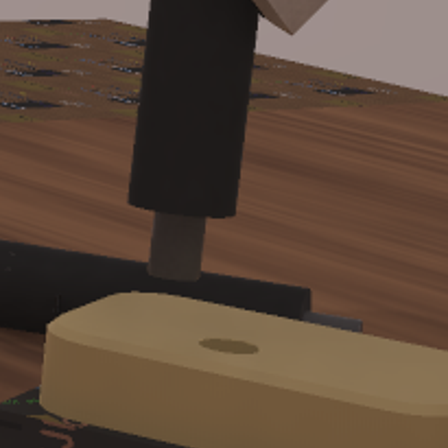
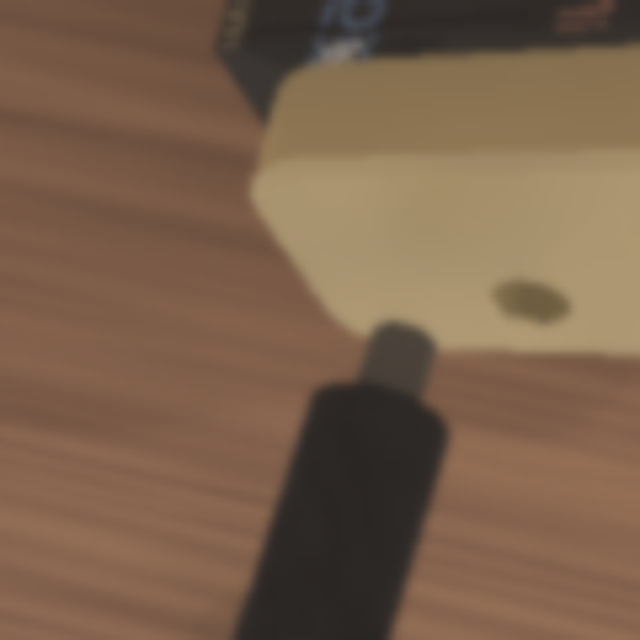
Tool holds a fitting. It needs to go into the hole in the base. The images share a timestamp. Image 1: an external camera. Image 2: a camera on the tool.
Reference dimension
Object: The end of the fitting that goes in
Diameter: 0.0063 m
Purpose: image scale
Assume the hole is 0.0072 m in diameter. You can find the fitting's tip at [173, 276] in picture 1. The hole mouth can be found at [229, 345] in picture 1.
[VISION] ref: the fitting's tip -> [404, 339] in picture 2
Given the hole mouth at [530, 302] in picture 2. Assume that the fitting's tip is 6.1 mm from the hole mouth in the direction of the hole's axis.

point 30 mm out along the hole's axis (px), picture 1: [258, 95]
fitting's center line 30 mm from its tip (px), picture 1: [202, 29]
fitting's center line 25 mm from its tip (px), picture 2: [326, 591]
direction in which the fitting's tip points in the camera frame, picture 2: [0.29, -0.92, 0.26]
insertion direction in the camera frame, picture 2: [0.25, -0.94, 0.22]
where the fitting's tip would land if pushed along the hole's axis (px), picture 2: [420, 279]
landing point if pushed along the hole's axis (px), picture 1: [167, 325]
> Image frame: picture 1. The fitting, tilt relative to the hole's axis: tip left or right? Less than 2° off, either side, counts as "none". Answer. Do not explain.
none
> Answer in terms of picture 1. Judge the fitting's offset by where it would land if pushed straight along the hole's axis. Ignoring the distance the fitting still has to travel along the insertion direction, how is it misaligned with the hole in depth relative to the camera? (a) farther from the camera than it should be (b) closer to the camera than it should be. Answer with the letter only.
a
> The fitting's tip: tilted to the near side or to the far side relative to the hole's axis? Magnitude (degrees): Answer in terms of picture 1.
near side, 4°
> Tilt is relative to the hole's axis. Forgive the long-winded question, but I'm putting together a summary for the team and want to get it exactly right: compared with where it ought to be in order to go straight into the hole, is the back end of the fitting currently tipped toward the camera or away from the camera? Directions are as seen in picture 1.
Away
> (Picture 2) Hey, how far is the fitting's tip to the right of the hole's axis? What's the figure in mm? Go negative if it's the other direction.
-10.1
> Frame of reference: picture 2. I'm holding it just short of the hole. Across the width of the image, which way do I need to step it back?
To the right.
